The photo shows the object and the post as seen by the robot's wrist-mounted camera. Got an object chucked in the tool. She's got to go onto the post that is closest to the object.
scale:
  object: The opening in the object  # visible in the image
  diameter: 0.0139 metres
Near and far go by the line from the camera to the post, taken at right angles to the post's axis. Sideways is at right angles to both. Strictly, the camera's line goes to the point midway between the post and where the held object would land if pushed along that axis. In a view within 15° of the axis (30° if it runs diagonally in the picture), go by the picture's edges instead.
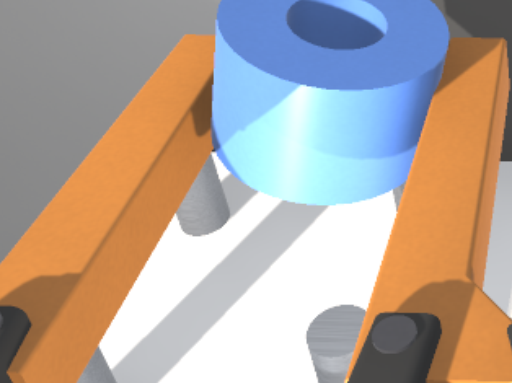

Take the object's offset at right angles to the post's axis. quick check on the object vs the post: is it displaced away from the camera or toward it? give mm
away from the camera, 8.7 mm
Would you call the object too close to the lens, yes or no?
No
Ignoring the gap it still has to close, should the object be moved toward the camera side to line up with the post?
Yes
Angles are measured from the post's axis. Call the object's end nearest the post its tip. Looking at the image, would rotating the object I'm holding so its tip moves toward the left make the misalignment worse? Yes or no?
Yes
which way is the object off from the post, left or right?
right
